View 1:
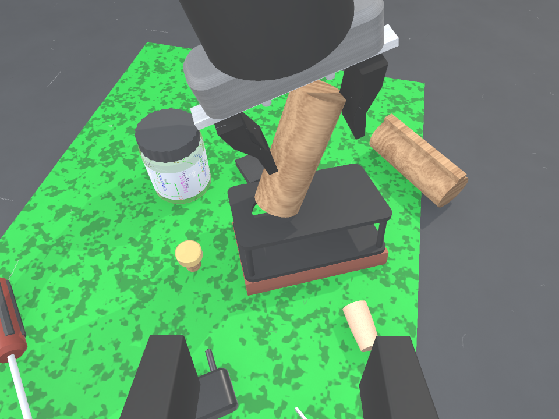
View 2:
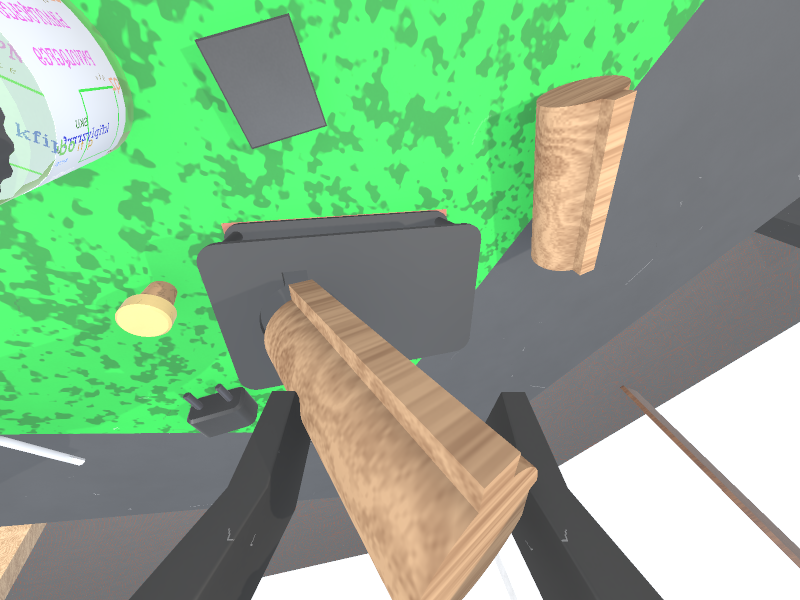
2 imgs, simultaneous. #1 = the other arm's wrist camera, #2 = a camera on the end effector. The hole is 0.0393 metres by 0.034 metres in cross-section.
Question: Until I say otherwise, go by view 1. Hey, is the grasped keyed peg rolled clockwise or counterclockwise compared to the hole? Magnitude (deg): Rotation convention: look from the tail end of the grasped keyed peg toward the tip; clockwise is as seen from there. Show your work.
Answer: Across its tip, its midline runs from (255, 199) to (298, 204)
Matched to the hole, that would run from (255, 200) to (298, 203)
So it's rolled about 1° clockwise
Answer: 1 degree clockwise
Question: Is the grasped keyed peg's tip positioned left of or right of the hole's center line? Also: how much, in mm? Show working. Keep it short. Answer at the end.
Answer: Tip at (277, 201), hole at (274, 208)
Gap along the axis ≈ 7.3 mm
Pushed straight in, it lands at (277, 209)
Its miss has a component of 3.0 px right
Scale that way ≈ 1.37 px/mm
Offset = 3.0 / 1.37 = 2.2 mm
Answer: 2.2 mm right
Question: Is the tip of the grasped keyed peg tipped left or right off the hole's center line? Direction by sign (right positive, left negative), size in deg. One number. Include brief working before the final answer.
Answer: Tip at (277, 201)
50 mm back along its center line: (299, 142)
If it were straight, that would be at (272, 142)
The difference has a component of 27.2 px right
At about 1.57 px/mm, that's 27.2 / 1.57 = 17.3 mm
Its tail end leans asin(17.3 / 50) = 20° that way, so its tip points left
Answer: -20
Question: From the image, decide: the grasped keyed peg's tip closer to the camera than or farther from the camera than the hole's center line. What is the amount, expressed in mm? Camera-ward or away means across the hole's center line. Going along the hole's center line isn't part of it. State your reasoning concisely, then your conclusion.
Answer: View 1: tip at (277, 201), hole at (274, 208)
View 2: tip at (309, 332), hole at (304, 320)
Let g be the gap along the axis, d the offset away from view 1's camera, and s the offset to the right in view 1
s ≈ 2.2 mm
In view 1 it looks 4.6 mm out along the axis: 0.74 g + 0.68 d = 4.6
In view 2 it looks 4.7 mm out along the axis: 0.5 g - 0.87 d - 0.02 s = 4.7
Solving: g = 7.3 mm, d = -1.2 mm
Answer: 1.2 mm closer
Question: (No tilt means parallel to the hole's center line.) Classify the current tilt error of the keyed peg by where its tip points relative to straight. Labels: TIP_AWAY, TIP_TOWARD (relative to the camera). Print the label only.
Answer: TIP_TOWARD
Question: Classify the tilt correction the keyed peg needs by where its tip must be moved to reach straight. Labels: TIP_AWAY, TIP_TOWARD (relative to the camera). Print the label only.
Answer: TIP_AWAY
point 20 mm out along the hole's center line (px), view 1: (273, 187)
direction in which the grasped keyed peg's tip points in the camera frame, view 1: [-0.30, 0.76, 0.58]
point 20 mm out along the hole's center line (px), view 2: (302, 348)
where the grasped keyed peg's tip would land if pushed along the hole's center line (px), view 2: (309, 323)
